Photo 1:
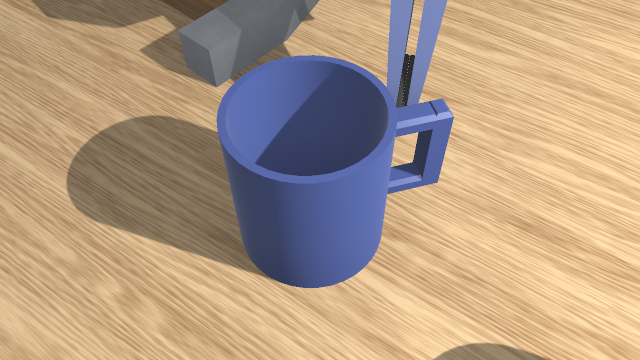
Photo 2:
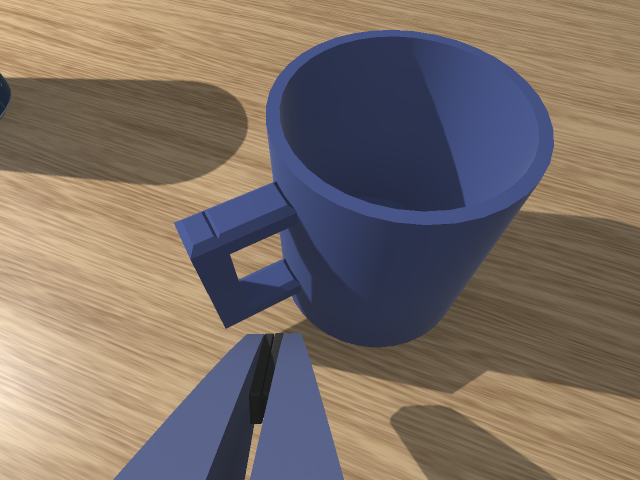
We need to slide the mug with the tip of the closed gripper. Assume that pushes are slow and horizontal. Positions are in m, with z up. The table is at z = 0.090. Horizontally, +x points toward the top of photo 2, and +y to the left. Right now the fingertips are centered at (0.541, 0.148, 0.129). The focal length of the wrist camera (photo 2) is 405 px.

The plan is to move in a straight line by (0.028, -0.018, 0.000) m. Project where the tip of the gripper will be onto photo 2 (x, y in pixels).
(337, 257)

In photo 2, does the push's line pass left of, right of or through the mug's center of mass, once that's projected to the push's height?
Through it

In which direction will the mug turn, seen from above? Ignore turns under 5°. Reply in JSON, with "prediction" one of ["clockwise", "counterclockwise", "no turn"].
{"prediction": "no turn"}
